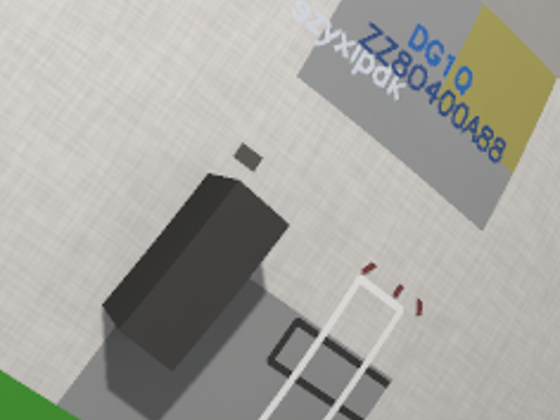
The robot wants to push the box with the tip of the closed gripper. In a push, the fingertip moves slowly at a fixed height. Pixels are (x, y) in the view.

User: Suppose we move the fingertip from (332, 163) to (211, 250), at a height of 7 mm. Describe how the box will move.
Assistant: It slides along with almost no turn.
